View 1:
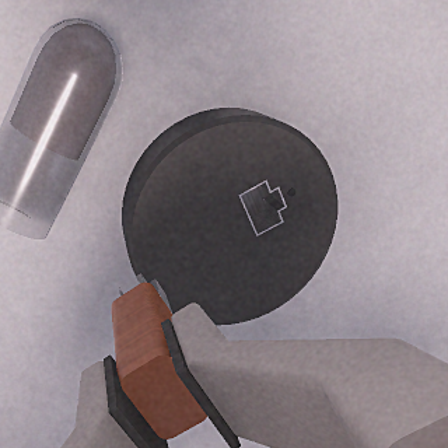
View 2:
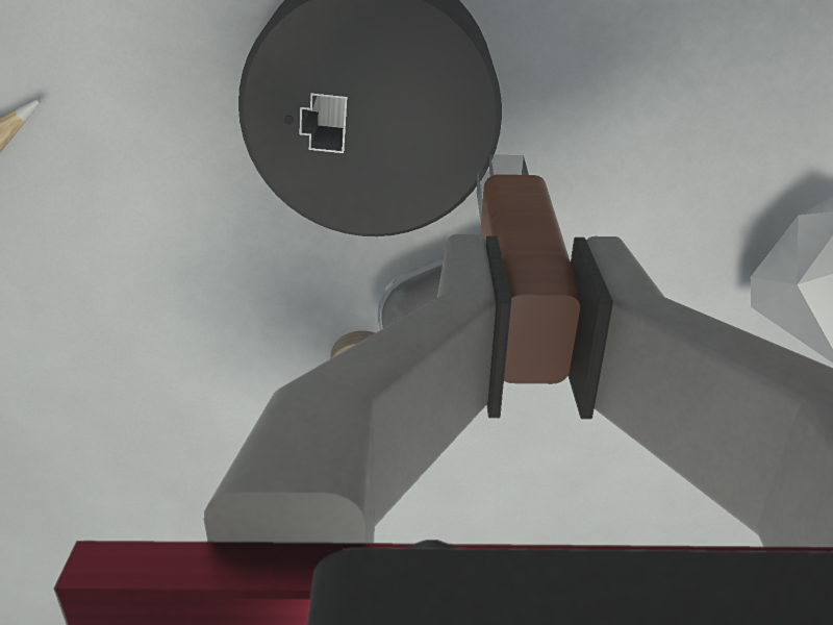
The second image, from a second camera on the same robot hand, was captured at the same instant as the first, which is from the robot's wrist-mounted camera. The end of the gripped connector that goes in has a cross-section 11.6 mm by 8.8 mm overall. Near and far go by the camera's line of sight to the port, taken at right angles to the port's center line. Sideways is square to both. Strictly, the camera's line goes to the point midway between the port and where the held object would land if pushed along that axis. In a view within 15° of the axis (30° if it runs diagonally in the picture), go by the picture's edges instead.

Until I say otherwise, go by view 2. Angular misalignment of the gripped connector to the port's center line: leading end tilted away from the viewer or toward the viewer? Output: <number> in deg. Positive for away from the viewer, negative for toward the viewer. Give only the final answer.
-2
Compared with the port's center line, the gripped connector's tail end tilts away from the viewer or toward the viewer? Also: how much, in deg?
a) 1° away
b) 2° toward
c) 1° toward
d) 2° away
d
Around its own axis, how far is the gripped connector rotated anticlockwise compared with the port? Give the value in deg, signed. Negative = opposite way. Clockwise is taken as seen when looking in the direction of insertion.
5
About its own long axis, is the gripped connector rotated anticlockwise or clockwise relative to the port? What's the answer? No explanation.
Anticlockwise
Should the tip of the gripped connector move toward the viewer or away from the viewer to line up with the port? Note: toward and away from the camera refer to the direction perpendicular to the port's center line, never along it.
Toward
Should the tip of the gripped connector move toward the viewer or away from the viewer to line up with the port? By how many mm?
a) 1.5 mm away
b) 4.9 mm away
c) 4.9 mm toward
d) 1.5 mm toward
c
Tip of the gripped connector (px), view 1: (142, 297)
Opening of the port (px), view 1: (261, 208)
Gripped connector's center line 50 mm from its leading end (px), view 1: (163, 389)
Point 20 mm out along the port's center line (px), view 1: (283, 228)
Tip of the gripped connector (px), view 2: (504, 181)
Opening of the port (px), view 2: (327, 123)
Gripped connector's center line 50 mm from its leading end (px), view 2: (534, 326)
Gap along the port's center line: 19.5 mm
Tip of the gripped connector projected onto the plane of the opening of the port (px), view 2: (495, 146)
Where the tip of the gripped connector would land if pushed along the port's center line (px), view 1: (136, 272)
